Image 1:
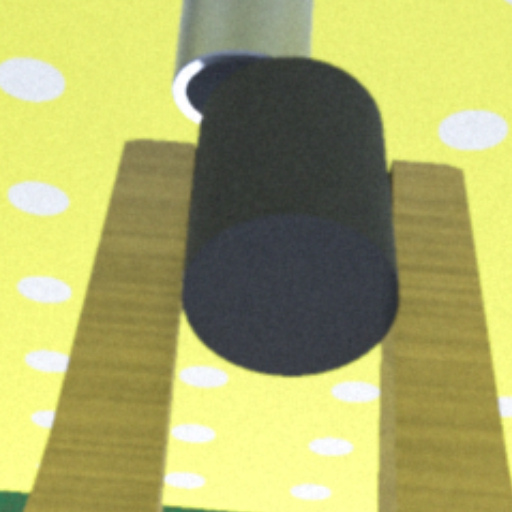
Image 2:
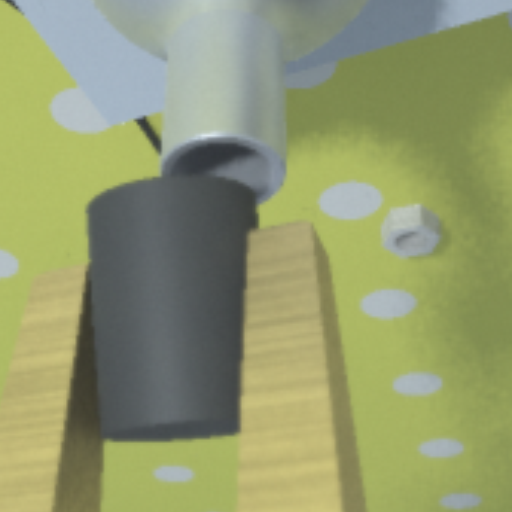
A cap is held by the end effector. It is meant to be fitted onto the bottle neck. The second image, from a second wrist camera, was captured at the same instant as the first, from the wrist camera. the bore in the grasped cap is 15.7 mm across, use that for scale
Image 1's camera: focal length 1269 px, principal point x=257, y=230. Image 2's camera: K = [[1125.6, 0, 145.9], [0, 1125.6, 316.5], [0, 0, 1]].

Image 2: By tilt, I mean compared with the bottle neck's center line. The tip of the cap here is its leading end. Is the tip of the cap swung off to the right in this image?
No.

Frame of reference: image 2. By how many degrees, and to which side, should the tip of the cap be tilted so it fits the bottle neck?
7.3° to the right

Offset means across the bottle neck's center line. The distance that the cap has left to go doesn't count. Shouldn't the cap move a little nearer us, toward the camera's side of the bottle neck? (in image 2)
Yes

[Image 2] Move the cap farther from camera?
No

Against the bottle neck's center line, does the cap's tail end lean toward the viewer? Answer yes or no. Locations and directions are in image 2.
no

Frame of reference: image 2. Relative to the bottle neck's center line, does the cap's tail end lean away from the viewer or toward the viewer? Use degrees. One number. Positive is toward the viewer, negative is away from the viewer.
-19.1
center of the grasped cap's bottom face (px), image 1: x=290, y=134
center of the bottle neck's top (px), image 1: x=240, y=95
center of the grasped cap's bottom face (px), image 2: x=170, y=202
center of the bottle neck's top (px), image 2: x=222, y=176
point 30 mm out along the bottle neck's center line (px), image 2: x=215, y=407
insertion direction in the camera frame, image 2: [0.06, -0.86, 0.51]
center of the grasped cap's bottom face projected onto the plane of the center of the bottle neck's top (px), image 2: x=172, y=178
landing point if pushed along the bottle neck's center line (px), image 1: x=292, y=108

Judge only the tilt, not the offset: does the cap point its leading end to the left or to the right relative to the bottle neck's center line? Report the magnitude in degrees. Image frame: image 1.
left, 1.1°
